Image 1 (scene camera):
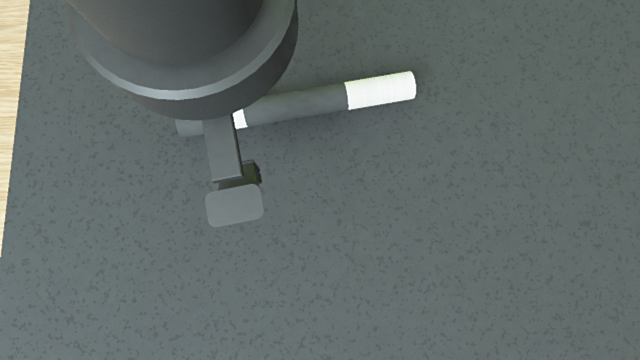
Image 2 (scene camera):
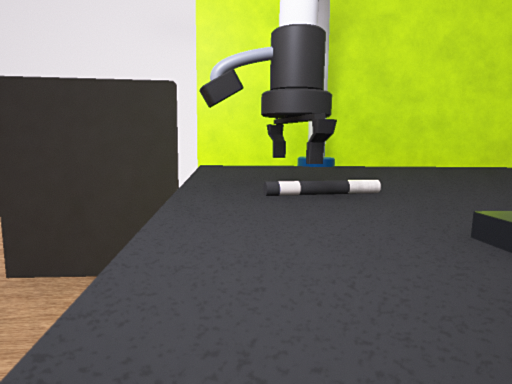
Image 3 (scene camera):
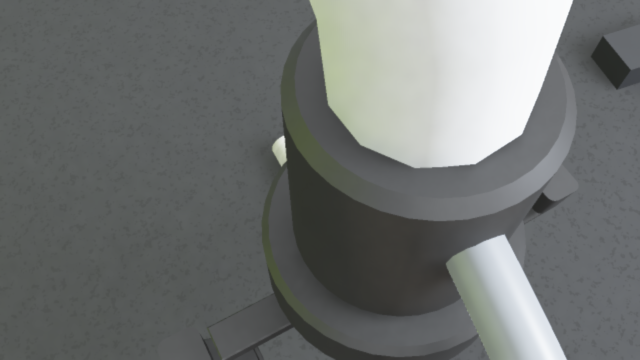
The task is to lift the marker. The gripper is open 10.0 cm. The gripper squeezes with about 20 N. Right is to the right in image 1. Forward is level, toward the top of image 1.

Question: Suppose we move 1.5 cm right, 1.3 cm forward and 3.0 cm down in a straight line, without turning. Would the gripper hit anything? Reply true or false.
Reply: false
